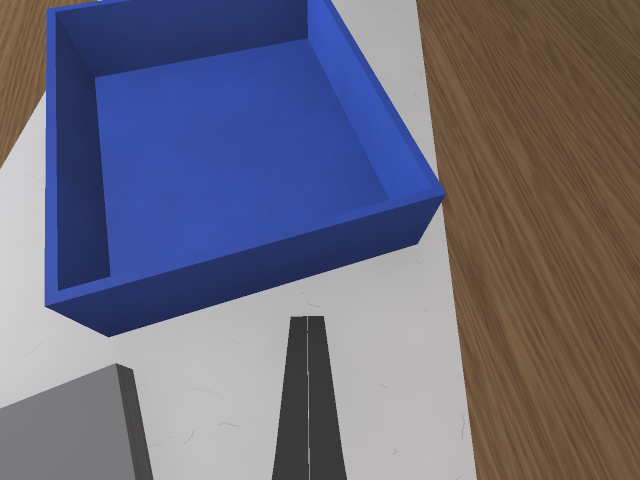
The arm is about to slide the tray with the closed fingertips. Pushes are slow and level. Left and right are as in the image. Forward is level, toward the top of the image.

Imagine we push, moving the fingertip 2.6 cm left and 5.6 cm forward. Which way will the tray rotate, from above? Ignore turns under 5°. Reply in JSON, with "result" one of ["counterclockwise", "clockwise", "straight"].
{"result": "straight"}

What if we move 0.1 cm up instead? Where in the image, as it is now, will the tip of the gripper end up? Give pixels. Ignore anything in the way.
[307, 325]

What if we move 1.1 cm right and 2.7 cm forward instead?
[332, 265]
